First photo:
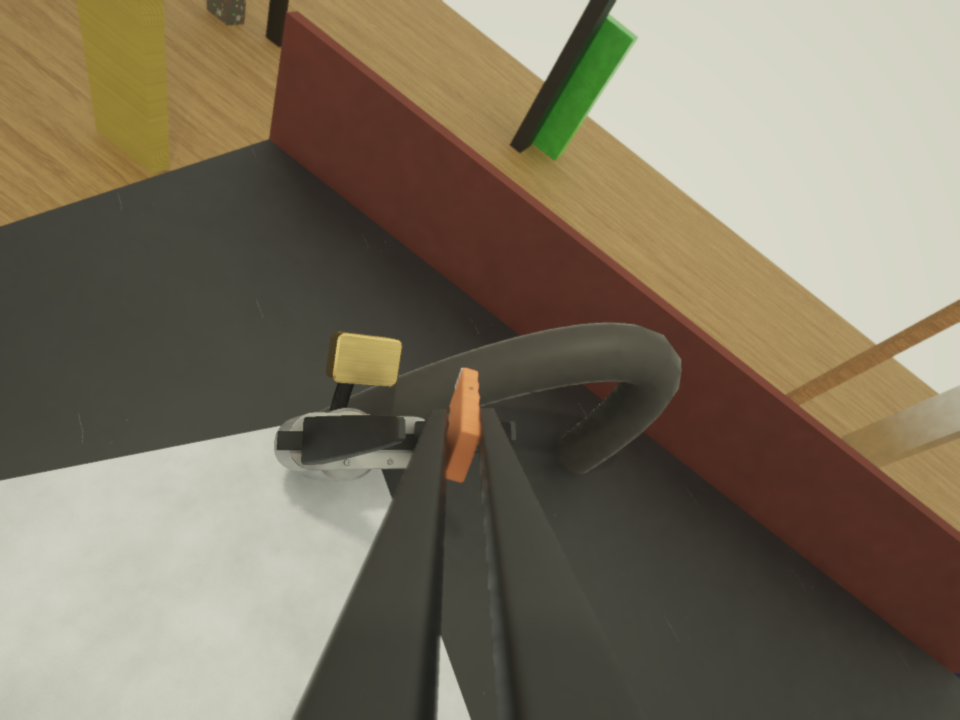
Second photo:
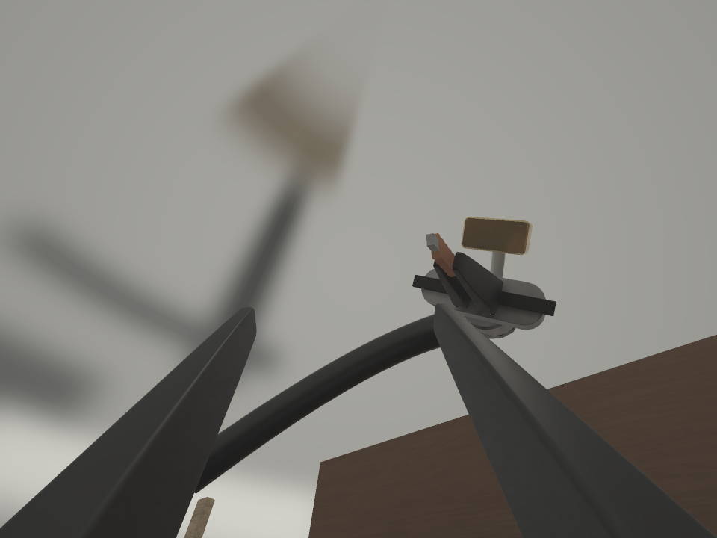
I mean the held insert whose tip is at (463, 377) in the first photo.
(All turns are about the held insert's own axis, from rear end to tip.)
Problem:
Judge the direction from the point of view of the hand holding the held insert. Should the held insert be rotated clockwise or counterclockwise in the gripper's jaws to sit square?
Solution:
Counterclockwise

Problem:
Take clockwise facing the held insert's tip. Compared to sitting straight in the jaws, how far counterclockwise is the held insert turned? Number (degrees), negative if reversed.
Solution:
+19

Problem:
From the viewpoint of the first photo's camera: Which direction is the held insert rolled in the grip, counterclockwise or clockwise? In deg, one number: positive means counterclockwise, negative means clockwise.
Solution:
-19

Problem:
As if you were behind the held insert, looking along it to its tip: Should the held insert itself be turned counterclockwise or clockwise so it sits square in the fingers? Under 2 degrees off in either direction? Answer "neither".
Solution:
Counterclockwise
